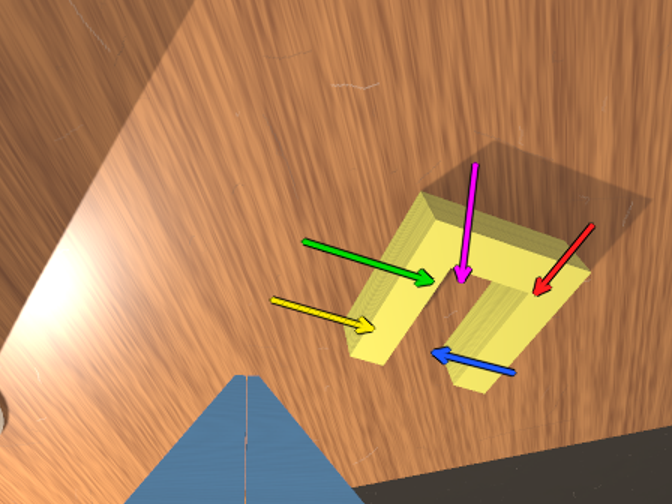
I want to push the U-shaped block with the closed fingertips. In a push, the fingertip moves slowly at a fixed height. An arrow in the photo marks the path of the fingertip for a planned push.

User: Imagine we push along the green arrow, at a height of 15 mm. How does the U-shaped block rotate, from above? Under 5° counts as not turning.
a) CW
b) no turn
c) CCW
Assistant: b
